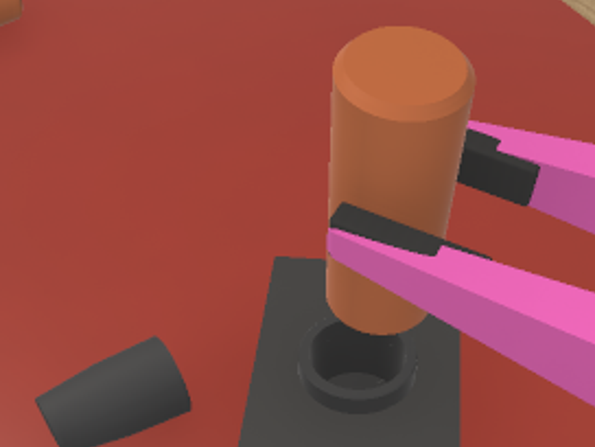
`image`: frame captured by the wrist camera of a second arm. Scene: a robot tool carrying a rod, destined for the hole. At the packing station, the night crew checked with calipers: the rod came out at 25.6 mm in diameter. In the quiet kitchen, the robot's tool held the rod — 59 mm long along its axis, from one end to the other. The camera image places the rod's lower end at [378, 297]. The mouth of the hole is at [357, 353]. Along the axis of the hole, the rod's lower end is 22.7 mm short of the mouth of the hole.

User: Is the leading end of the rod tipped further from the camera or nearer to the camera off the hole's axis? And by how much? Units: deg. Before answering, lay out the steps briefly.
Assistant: If it were straight, the rod would be seen about 48° from end-on
It's seen about 42° from end-on
Its top leans 48 - 42 = 6° nearer to the camera, so its leading end points further from the camera
Answer: Further, 6°
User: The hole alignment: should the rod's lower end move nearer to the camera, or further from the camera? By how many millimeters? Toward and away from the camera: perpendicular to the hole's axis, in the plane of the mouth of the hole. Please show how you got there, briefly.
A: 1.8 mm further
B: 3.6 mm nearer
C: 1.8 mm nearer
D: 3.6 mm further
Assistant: Leading end at [378, 297], hole at [357, 353]
Gap along the axis ≈ 22.7 mm
Pushed straight in, it lands at [375, 363]
Its miss has a component of 10.1 px nearer to the camera
Scale that way ≈ 2.77 px/mm
Offset = 10.1 / 2.77 = 3.6 mm
Answer: D
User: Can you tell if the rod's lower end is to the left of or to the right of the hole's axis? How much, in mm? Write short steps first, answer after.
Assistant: Leading end at [378, 297], hole at [357, 353]
Gap along the axis ≈ 22.7 mm
Pushed straight in, it lands at [375, 363]
Its miss has a component of 17.6 px to the right
Scale that way ≈ 3.77 px/mm
Offset = 17.6 / 3.77 = 4.7 mm
Answer: Right, 4.7 mm
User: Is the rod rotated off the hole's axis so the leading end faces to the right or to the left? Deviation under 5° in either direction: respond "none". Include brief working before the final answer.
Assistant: Leading end at [378, 297]
50 mm back along its center line: [400, 111]
If it were straight, that would be at [390, 94]
The difference has a component of 10.5 px to the right
At about 5.33 px/mm, that's 10.5 / 5.33 = 2.0 mm
Its top leans asin(2.0 / 50) = 2° that way, so its leading end points to the left
Answer: none
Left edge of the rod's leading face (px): [333, 294]
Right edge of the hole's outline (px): [406, 355]
